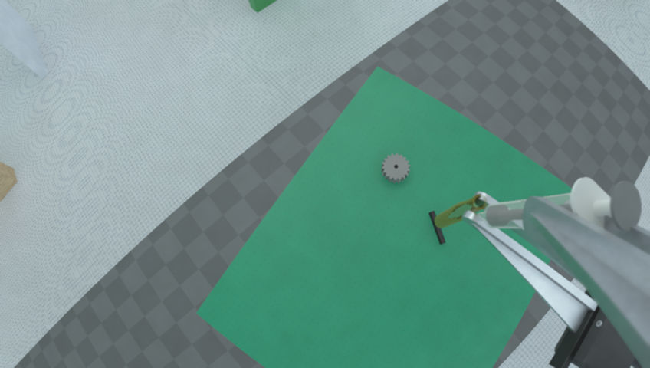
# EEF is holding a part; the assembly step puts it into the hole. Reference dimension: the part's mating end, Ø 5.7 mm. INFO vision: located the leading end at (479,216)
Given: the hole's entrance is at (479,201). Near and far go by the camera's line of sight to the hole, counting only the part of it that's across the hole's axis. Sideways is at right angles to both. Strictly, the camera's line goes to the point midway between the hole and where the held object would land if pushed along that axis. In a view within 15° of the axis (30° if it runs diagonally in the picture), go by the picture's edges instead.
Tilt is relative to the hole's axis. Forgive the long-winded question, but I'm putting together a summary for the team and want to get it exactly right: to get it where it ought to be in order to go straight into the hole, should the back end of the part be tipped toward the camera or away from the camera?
Toward

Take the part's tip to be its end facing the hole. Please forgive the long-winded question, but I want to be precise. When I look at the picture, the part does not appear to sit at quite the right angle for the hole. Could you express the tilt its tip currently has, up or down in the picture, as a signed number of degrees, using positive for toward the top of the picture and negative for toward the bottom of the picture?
+8.2°

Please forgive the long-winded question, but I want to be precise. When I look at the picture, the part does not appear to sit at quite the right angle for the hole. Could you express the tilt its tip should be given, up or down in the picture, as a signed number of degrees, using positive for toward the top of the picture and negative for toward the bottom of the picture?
-8.2°

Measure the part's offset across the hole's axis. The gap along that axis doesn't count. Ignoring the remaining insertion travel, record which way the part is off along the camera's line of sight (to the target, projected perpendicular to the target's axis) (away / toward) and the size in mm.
Toward, 4.7 mm

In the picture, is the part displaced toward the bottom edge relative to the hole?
Yes

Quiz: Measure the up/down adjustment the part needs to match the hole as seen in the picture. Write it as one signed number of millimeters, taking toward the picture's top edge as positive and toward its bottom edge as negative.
+7.9 mm

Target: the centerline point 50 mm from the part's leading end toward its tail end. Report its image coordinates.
(529,213)

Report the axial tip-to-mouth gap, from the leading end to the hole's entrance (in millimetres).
3.2 mm

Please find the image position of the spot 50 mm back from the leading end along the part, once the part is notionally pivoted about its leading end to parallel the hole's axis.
(513,203)

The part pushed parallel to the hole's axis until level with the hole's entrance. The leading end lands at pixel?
(478,217)
